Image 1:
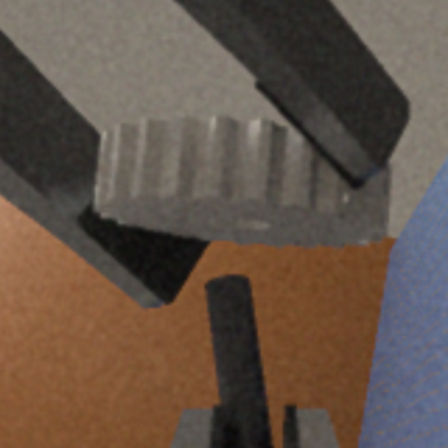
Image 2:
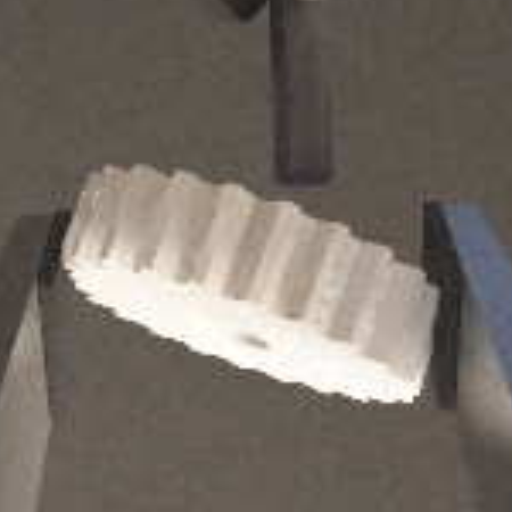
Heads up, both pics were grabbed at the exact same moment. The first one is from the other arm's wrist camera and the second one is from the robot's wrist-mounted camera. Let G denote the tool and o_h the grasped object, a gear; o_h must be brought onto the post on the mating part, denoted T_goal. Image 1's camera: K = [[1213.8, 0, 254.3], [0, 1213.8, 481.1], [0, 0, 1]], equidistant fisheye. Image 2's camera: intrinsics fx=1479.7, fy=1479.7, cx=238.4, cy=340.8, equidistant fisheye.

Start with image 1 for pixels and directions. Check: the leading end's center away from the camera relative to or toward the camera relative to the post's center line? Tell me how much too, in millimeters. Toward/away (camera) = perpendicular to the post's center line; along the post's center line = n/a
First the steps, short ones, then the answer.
Image 1: leading end at [240, 223], post at [227, 283]
Image 2: leading end at [266, 246], post at [303, 178]
Let g be the gap along the axis, d the offset away from image 1's camera, and s the offset to the right in image 1
s ≈ 2.8 mm
In image 1 it looks 7.9 mm out along the axis: 0.92 g - 0.39 d = 7.9
In image 2 it looks -4.2 mm across the axis (right is positive): 0.71 d - 0.71 s = -4.2
Solving: g = 7.3 mm, d = -3.1 mm
So: 3.1 mm toward

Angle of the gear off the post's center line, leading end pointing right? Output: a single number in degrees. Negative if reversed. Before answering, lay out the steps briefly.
Leading end at [240, 223]
10 mm back along its center line: [247, 152]
If it were straight, that would be at [231, 159]
The difference has a component of 16.6 px right
At about 7.28 px/mm, that's 16.6 / 7.28 = 2.3 mm
Its back end leans asin(2.3 / 10) = 13° that way, so its leading end points left
So: -13

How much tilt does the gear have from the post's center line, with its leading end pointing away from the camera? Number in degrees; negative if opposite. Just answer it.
+16
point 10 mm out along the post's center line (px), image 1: [218, 218]
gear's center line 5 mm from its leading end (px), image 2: [250, 290]
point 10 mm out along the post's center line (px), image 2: [306, 271]
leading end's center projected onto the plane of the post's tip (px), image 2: [264, 179]
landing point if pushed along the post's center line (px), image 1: [247, 272]
